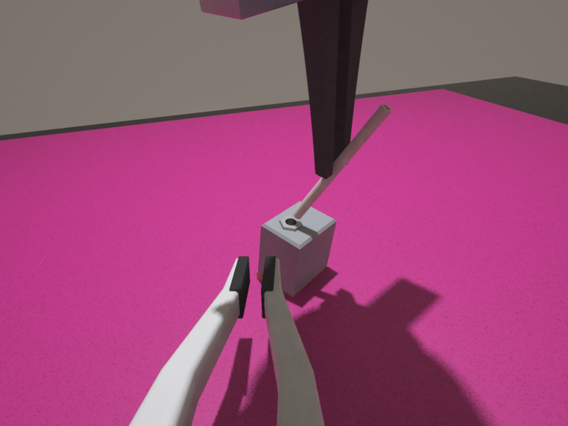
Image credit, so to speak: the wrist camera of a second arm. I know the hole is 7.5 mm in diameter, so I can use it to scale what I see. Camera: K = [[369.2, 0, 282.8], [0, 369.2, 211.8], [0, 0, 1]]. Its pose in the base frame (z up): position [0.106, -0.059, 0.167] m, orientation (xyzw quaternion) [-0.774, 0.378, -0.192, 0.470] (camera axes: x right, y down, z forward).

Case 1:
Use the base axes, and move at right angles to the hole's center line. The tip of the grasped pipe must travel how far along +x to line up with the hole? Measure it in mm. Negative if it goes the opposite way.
-2.0
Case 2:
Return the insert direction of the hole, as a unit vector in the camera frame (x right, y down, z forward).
[-0.09, 0.80, 0.59]
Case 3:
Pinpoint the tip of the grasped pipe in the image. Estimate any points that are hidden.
(296, 215)
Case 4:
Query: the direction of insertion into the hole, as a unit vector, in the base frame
[0.00, 0.19, -0.98]
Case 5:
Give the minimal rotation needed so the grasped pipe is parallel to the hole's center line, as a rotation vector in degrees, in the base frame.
[-24, -10, -2]
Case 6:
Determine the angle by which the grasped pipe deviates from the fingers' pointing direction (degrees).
34°
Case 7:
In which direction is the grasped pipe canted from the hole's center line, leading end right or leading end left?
left
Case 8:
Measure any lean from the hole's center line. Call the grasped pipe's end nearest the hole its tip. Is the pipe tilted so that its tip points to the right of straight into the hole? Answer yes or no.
no
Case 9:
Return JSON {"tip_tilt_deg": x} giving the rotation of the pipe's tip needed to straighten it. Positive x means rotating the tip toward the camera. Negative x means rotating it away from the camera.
{"tip_tilt_deg": 5}
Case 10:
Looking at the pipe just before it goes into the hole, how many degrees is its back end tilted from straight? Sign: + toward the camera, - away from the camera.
+5°
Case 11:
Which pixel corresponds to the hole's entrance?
(290, 221)
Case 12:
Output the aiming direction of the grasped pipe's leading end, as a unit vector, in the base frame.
[-0.17, 0.56, -0.81]
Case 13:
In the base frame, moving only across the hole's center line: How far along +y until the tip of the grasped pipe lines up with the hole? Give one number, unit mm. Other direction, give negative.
2.4
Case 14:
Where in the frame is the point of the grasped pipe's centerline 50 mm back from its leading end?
(343, 159)
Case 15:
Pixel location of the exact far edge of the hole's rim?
(291, 218)
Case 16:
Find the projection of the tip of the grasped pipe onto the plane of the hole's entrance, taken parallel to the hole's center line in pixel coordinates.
(295, 222)
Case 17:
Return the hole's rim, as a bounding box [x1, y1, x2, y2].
[285, 218, 296, 225]
